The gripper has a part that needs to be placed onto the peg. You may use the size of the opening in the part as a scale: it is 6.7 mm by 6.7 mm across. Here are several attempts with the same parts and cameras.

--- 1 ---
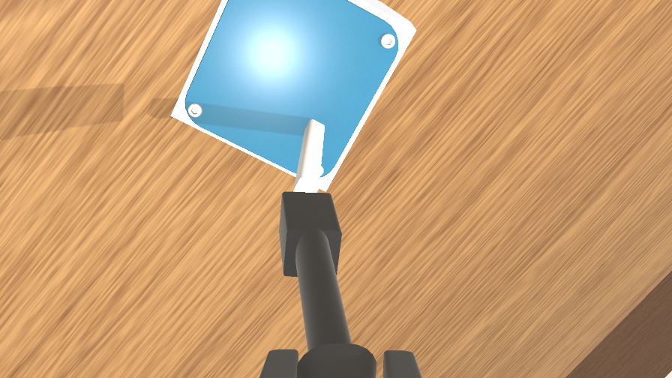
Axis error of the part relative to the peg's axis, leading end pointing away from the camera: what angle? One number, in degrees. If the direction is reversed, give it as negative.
-3.5
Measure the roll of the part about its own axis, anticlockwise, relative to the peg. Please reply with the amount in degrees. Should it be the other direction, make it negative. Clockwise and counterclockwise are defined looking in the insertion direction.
+21.8
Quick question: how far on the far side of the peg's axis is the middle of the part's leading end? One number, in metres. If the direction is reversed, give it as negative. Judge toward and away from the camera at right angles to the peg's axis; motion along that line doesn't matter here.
-0.0025
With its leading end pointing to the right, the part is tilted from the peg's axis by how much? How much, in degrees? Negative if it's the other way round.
-8.7

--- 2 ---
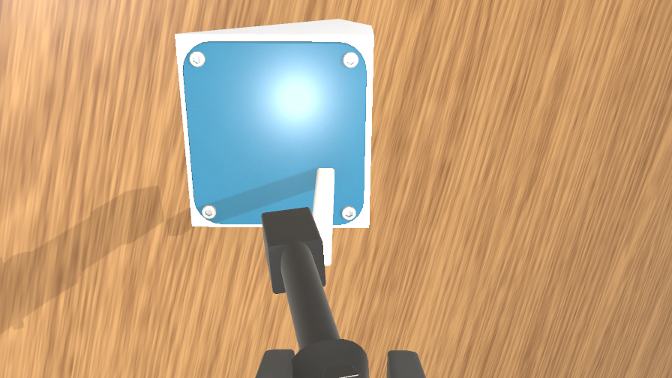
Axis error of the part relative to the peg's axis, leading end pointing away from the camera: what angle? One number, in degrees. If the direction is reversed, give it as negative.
+1.7
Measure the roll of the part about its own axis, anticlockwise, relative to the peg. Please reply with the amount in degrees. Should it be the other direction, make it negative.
+3.6
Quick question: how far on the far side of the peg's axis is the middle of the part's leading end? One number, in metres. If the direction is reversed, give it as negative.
-0.0079
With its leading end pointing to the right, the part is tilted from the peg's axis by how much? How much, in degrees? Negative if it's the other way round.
-11.4

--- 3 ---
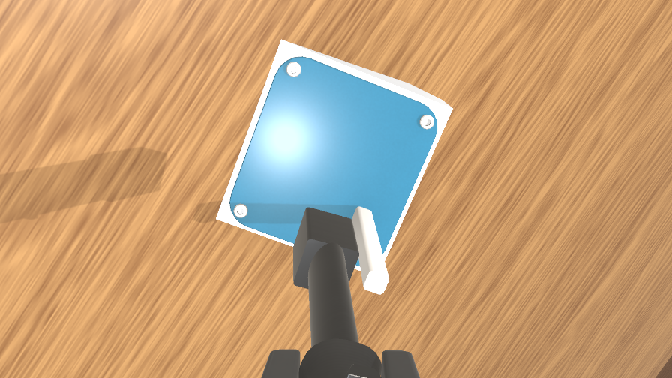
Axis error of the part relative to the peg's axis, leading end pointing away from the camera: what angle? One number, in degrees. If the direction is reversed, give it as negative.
-4.9
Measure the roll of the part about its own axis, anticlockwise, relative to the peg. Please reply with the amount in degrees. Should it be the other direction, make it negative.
+3.9
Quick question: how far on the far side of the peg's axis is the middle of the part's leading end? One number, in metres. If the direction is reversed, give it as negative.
-0.0204
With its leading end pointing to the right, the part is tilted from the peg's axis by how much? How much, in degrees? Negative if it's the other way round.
-1.3

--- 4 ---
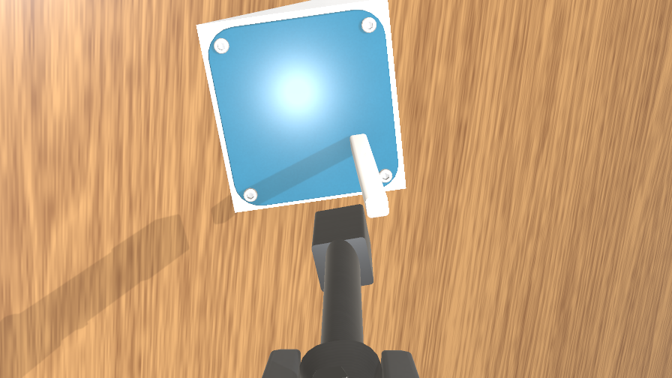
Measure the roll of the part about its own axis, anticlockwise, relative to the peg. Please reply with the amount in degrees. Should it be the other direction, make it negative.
+3.7
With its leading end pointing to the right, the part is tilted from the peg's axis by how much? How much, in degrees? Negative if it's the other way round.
+3.9

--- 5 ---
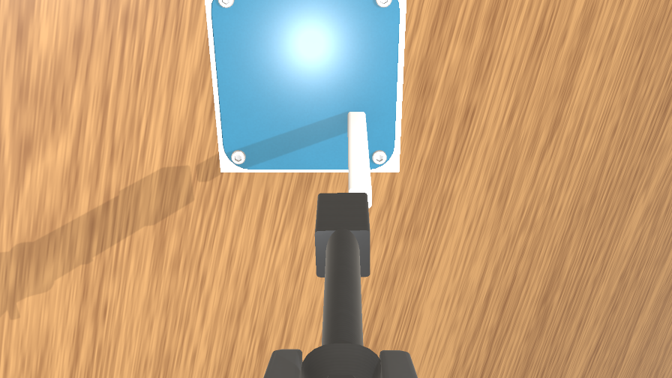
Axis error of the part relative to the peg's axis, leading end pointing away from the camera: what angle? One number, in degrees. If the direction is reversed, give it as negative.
0.0
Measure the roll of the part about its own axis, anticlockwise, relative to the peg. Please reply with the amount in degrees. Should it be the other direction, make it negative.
+0.8
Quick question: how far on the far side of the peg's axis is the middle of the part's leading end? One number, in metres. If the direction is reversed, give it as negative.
+0.0006
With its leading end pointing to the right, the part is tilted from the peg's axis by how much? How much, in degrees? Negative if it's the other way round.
0.0

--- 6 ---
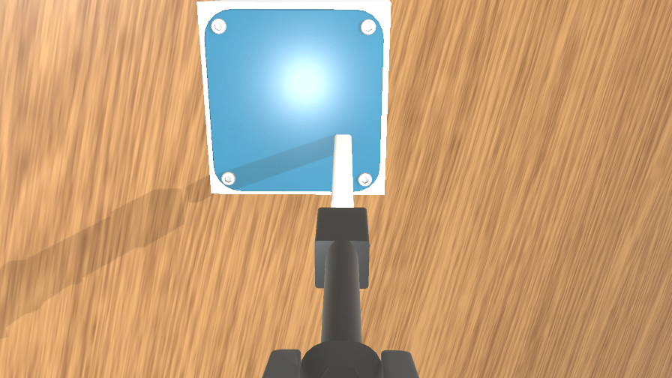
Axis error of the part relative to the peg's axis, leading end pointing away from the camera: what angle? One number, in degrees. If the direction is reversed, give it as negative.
0.0
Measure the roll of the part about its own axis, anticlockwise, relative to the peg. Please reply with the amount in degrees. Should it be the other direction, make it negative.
0.0
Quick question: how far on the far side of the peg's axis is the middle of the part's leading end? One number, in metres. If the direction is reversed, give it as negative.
0.0000
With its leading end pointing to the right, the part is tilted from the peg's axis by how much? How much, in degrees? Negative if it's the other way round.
0.0

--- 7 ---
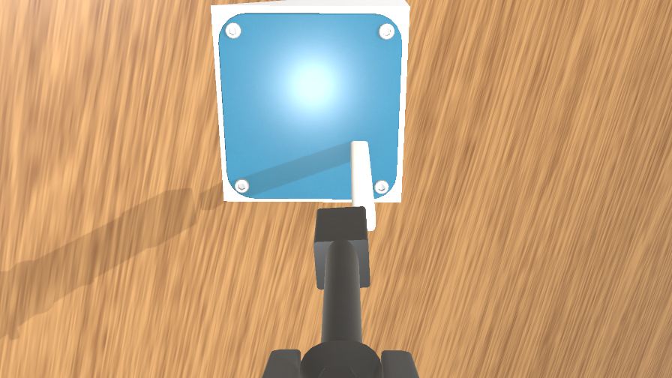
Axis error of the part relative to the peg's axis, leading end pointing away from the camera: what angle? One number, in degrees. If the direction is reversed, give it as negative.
0.0
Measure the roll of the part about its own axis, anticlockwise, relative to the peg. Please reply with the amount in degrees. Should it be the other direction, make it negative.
+3.7
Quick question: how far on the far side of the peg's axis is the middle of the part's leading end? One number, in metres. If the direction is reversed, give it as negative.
-0.0007
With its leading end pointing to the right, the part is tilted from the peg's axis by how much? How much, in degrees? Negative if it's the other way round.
0.0

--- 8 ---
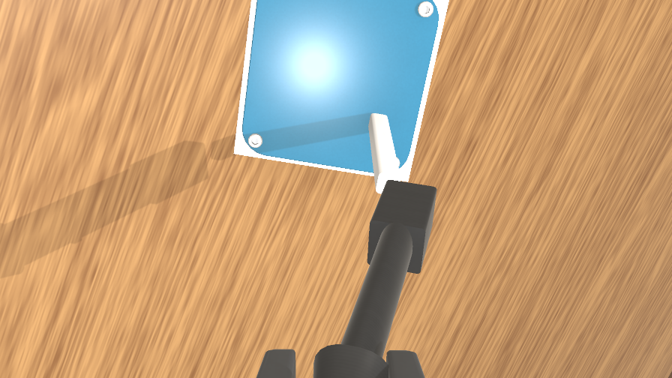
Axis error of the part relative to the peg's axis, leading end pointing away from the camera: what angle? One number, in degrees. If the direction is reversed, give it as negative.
-5.1
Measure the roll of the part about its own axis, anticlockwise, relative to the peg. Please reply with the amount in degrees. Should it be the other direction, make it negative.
+6.6
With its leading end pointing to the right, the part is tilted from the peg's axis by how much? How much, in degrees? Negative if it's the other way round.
+15.8
